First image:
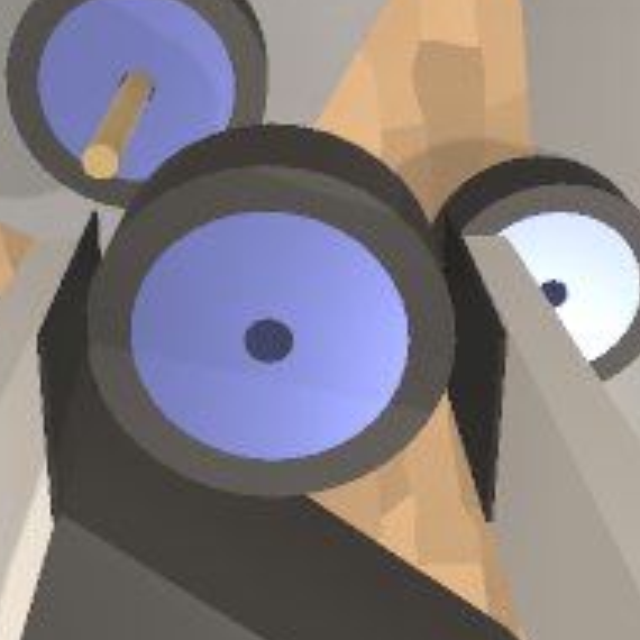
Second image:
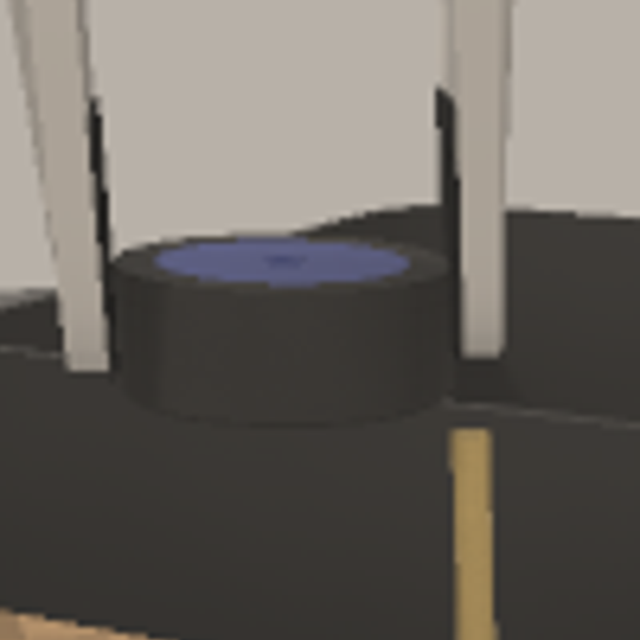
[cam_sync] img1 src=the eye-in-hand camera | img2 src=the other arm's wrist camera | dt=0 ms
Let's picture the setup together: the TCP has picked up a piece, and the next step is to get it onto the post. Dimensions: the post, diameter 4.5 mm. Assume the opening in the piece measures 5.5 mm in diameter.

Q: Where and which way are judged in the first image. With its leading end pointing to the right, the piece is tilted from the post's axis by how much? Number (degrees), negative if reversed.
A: +2.6
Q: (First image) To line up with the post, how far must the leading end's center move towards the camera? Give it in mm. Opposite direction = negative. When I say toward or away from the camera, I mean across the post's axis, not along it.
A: +9.5
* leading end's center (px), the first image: [275, 278]
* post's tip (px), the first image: [100, 162]
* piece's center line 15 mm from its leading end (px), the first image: [269, 336]
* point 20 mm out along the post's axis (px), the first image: [70, 223]
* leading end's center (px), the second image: [285, 391]
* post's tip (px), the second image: [470, 433]
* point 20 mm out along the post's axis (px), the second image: [464, 265]
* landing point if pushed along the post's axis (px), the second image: [286, 413]
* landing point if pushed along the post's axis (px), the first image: [275, 269]
